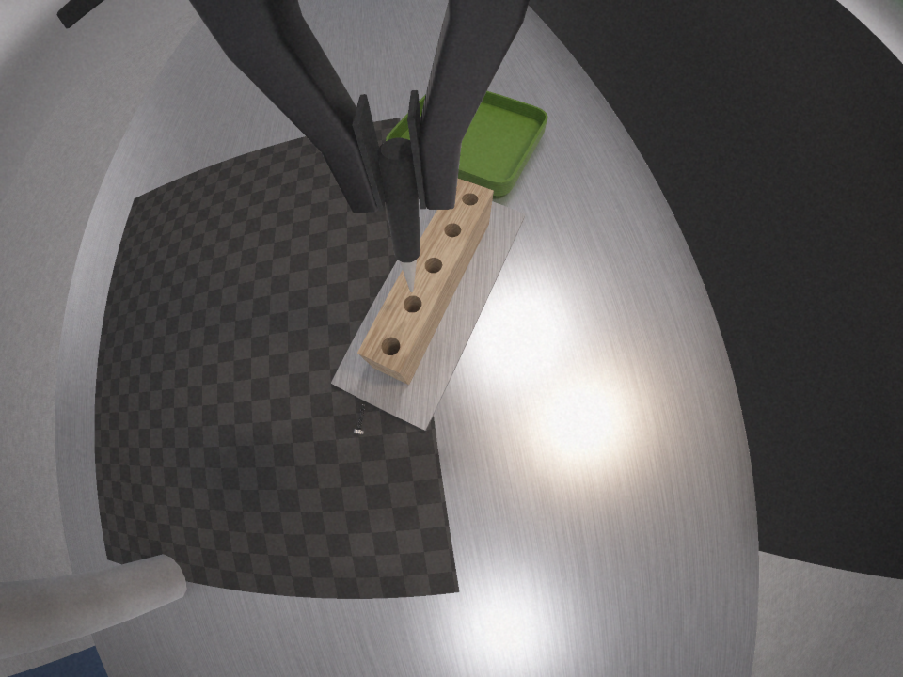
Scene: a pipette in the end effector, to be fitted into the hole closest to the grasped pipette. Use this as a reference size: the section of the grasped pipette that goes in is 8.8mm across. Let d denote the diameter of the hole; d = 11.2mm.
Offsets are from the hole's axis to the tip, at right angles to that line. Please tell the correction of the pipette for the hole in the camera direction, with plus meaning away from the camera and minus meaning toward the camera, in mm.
+3.5 mm

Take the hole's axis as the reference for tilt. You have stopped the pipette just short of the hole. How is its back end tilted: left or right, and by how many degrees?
Right, 4°

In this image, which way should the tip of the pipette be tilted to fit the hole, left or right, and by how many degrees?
Right, 4 degrees

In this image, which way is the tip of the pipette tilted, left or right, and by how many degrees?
Left, 4 degrees

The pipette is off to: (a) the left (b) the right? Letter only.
b

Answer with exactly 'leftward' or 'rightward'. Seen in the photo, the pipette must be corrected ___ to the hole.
leftward
